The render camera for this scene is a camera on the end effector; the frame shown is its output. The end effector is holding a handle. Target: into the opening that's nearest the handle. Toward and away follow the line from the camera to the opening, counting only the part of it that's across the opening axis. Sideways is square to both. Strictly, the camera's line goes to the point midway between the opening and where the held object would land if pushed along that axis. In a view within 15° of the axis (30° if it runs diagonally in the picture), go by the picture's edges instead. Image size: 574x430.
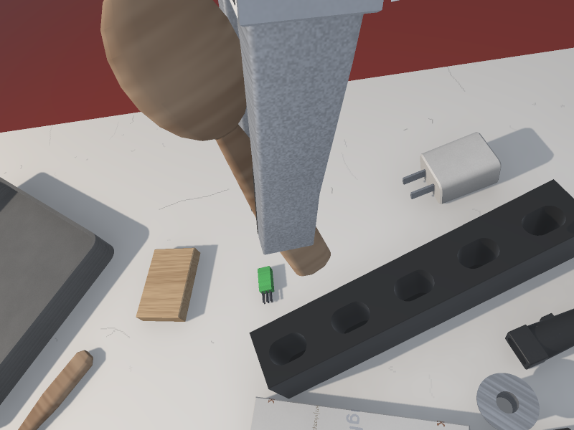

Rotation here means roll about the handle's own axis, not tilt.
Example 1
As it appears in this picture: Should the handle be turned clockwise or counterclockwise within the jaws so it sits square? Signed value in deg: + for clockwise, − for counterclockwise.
11
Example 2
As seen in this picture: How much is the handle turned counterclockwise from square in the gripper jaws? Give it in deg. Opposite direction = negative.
11
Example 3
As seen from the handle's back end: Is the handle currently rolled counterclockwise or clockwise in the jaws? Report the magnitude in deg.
11° counterclockwise
